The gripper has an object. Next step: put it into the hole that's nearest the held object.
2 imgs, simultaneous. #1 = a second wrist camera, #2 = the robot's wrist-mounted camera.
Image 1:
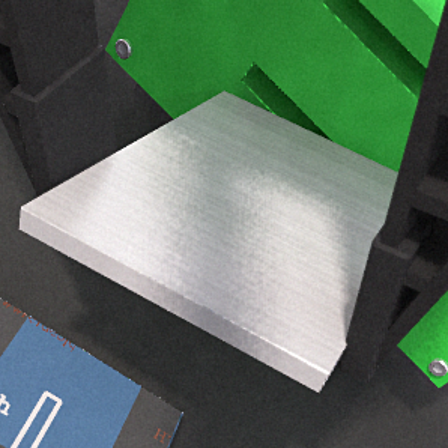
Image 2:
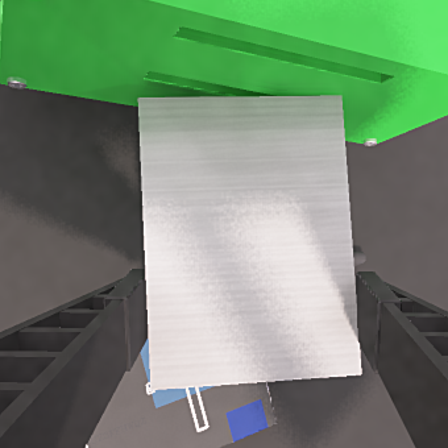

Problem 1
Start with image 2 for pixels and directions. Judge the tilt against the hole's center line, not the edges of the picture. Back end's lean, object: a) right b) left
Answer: a

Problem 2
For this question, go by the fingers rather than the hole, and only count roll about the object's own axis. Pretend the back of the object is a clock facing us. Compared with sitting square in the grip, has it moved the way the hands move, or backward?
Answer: It has moved the way the hands move, 6°.

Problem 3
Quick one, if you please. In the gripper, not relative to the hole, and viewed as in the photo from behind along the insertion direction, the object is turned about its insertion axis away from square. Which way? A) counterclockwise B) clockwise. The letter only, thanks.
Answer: B

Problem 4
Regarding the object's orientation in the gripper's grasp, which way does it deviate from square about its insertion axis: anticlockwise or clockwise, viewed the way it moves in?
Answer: Clockwise

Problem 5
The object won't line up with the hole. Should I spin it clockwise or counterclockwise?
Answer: Spin it 19° clockwise.

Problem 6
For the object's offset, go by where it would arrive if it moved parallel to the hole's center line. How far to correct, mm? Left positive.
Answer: -1.7 mm

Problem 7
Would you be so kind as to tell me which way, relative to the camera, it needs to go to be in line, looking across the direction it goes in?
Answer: Away from the camera

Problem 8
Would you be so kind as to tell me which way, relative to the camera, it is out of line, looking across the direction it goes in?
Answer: Toward the camera

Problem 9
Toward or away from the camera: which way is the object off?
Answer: Toward the camera
